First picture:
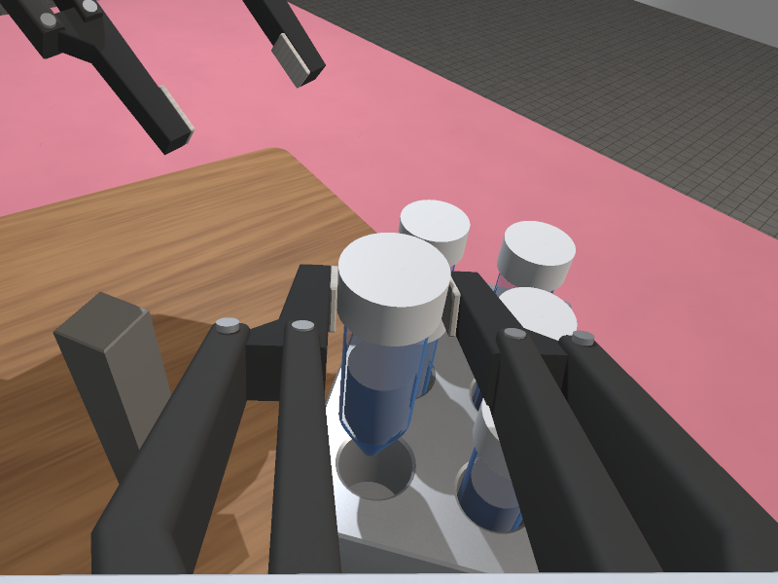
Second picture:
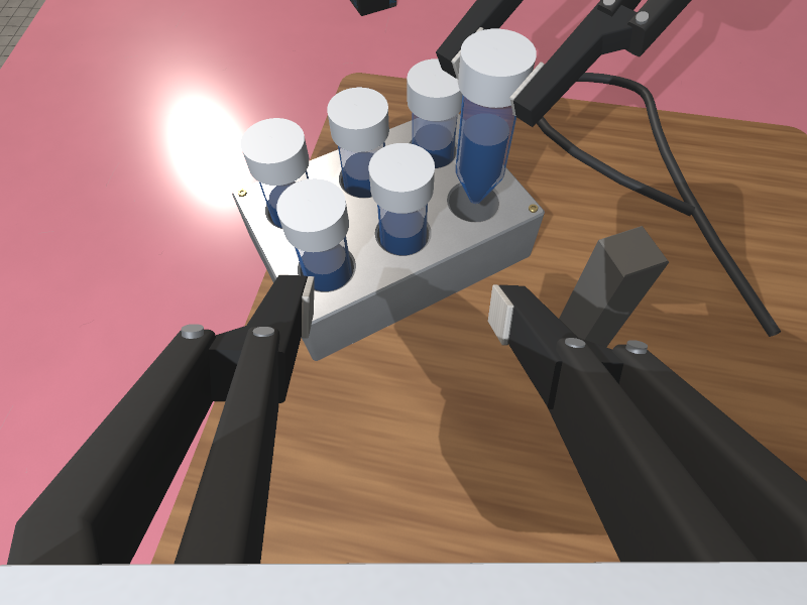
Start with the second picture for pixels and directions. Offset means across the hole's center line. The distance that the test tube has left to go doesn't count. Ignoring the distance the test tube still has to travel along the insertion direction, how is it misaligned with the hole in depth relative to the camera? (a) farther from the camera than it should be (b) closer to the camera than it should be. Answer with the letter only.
b
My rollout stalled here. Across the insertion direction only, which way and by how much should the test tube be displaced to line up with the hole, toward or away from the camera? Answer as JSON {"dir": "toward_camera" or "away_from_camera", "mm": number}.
{"dir": "away_from_camera", "mm": 3.6}
